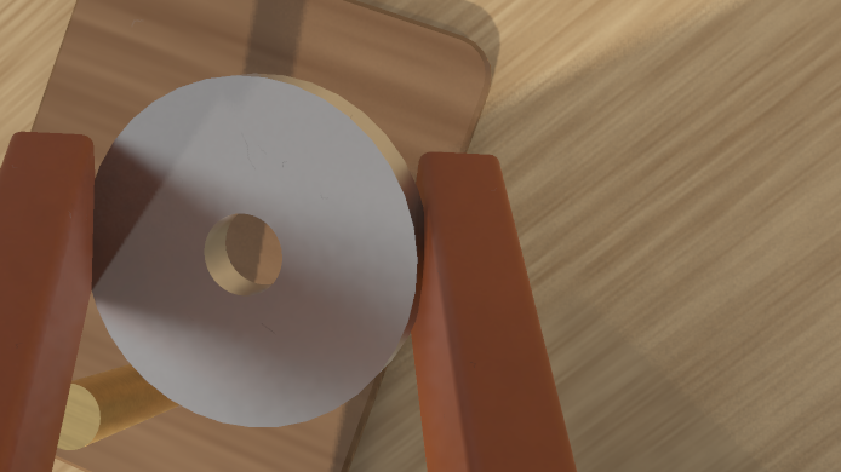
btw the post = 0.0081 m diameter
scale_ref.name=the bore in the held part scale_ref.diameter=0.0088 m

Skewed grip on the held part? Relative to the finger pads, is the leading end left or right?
right
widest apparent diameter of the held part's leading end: 341 px
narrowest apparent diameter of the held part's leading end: 313 px
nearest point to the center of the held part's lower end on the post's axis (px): (36, 428)
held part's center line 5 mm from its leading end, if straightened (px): (250, 245)
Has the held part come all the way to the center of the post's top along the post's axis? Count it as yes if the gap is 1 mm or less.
no
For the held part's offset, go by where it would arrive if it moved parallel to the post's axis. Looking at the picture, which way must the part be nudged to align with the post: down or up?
Down
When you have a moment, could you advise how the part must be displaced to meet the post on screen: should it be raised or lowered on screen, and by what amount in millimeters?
Lowered, 14 mm
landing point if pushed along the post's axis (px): (282, 244)
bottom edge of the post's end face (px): (76, 449)
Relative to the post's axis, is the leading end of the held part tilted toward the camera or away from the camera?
toward
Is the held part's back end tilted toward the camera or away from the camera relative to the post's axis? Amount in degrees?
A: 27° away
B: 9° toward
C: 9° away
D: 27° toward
C
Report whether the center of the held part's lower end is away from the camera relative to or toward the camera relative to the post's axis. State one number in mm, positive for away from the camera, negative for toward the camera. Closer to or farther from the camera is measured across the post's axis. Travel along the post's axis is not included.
-31
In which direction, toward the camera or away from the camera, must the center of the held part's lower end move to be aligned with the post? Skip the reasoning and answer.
away
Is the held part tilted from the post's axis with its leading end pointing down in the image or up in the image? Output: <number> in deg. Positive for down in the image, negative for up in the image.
-8
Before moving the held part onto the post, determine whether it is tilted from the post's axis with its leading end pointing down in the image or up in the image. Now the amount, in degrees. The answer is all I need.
8° up
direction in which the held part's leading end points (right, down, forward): [0.32, -0.14, 0.94]
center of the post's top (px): (68, 416)
